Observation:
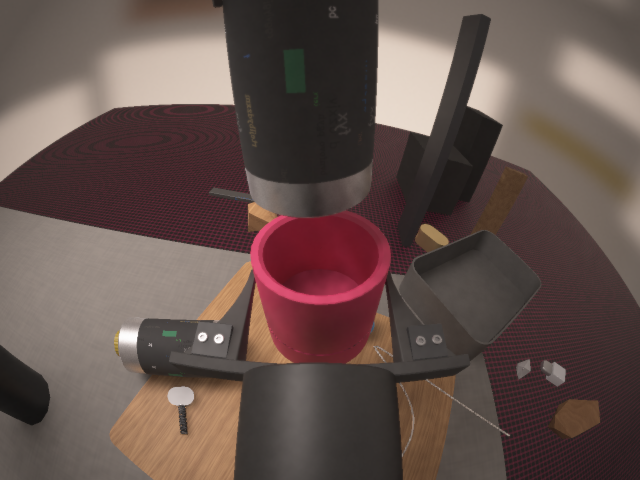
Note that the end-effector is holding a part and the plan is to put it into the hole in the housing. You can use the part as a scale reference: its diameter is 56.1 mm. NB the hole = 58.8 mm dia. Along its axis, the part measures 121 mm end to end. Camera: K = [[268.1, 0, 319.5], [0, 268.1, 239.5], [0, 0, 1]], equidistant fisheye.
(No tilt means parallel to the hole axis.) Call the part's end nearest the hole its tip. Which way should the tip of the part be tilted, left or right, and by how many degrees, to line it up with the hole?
Left, 2 degrees

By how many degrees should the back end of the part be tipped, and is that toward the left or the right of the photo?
2°, toward the right.

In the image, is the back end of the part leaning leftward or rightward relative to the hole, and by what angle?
Leftward, 2°

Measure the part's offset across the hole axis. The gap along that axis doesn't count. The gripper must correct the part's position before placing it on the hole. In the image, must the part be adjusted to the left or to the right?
To the right

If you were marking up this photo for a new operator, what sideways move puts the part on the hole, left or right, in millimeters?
Right, 4.9 mm

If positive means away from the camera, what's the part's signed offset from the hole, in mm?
+11.2 mm

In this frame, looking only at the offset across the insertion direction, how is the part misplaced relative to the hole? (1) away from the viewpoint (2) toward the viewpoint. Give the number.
1

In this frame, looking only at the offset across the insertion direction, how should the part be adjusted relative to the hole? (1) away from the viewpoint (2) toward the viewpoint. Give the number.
2
